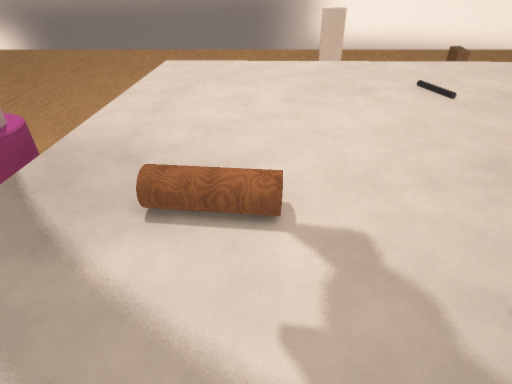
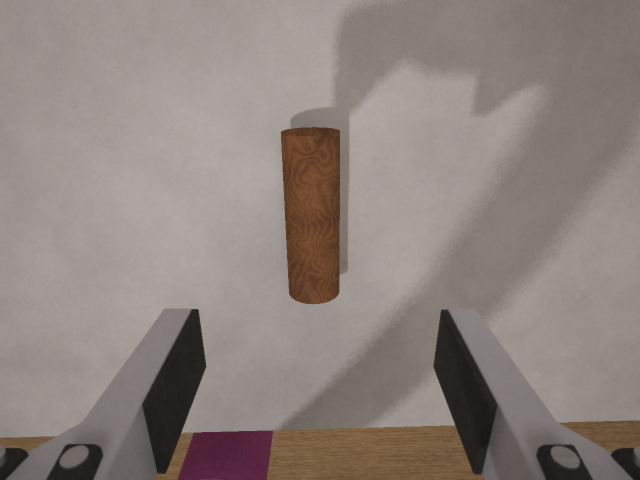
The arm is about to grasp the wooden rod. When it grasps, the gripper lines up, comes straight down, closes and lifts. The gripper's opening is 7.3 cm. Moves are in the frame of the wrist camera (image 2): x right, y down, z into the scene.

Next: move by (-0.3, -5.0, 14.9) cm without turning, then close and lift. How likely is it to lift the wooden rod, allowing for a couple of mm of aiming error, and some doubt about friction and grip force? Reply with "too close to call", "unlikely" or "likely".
likely
